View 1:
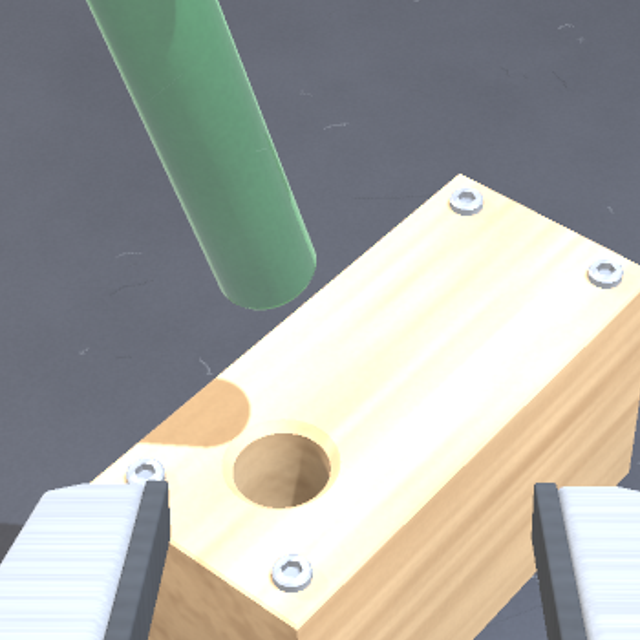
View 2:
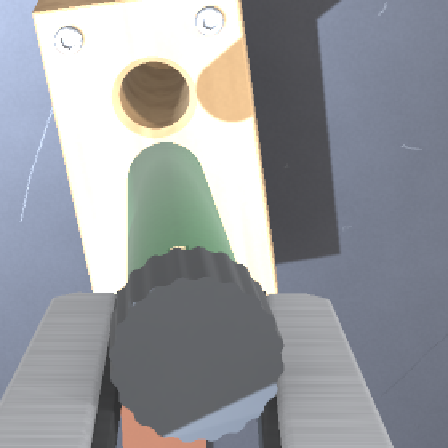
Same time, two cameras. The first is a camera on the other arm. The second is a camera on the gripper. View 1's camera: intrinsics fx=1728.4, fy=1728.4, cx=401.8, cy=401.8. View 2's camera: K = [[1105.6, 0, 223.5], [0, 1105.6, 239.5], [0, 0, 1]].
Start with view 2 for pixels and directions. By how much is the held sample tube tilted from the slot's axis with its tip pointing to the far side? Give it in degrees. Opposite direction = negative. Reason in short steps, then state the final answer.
Tip at [165, 179]
50 mm back along its center line: [180, 261]
If it were straight, that would be at [150, 348]
The difference has a component of 84.5 px to the near side
At about 7.45 px/mm, that's 84.5 / 7.45 = 11.3 mm
Its tail end leans asin(11.3 / 50) = 13° that way, so its tip points to the far side
So: 13
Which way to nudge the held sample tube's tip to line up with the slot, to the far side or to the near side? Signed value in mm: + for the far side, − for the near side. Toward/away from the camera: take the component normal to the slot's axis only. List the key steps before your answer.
View 2: tip at [165, 179], slot at [154, 98]
View 1: tip at [269, 274], slot at [281, 463]
Let g be the gap along the axis, d the offset away from view 2's camera, and s the offset to the right in view 2
s ≈ 3.5 mm
In view 2 it looks 12.3 mm out along the axis: 0.34 g + 0.94 d - 0.02 s = 12.3
In view 1 it looks 22.6 mm out along the axis: 0.65 g + 0.38 d + 0.66 s = 22.6
Solving: g = 29.8 mm, d = 2.4 mm
So: -2.4
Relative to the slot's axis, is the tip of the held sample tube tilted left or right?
Left
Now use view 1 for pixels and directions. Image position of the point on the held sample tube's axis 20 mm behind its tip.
[220, 158]
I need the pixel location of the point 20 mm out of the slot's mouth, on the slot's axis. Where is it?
[272, 357]
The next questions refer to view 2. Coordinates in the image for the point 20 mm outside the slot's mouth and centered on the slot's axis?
[148, 138]
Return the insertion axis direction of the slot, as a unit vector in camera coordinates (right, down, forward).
[-0.01, -0.45, 0.89]
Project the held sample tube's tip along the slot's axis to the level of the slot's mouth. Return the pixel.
[171, 113]
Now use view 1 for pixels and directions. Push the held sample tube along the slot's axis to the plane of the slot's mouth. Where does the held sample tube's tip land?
[283, 438]
